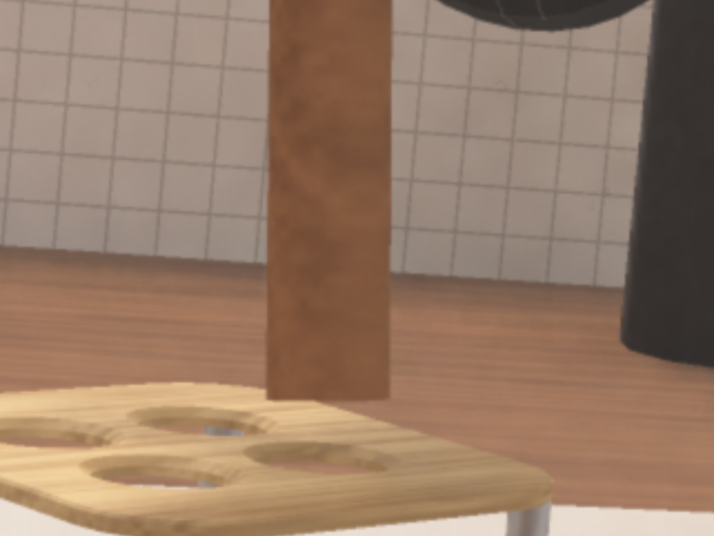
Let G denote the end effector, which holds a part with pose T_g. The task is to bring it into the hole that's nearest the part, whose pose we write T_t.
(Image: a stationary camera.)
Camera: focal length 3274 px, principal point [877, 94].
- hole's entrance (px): [322, 457]
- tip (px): [328, 399]
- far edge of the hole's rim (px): [323, 444]
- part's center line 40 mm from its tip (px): [330, 52]
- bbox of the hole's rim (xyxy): [253, 443, 390, 471]
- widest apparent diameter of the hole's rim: 137 px
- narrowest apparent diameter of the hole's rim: 26 px
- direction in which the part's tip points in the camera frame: [0.00, 1.00, -0.05]
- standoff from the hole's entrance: 7 mm
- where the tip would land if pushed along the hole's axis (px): [322, 459]
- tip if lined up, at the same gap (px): [327, 397]
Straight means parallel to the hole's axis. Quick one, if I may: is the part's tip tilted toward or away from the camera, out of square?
Toward
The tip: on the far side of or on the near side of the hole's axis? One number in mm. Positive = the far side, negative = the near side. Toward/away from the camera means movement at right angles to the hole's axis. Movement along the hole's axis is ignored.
-1
